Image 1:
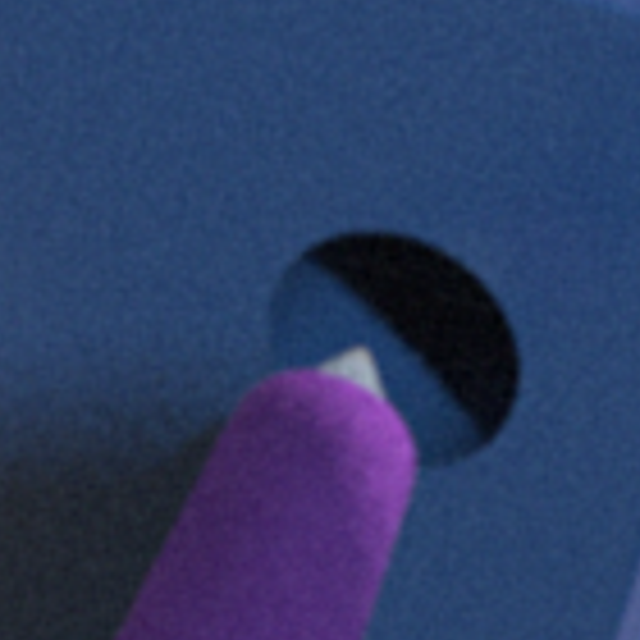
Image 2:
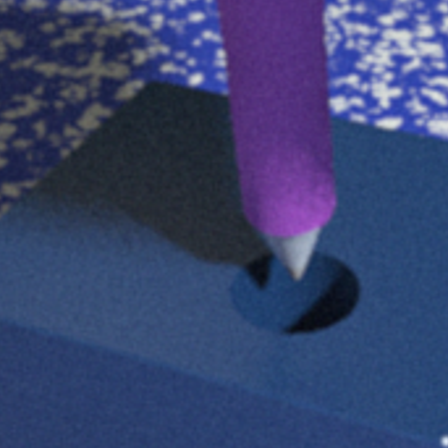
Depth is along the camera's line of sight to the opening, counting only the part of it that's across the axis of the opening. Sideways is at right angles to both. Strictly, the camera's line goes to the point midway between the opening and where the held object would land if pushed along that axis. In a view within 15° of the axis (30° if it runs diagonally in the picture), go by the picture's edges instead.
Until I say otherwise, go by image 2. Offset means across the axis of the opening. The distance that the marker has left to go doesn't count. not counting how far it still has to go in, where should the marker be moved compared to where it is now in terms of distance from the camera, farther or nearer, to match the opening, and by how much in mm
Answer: nearer, 1.6 mm
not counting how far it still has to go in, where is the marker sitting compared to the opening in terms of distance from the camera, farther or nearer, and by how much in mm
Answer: farther, 1.6 mm
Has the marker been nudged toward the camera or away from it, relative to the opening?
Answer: Away from it
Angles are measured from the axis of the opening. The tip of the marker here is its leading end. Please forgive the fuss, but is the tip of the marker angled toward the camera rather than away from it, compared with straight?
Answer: No
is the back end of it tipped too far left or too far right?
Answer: left
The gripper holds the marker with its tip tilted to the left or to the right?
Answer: The tip is tilted to the right.
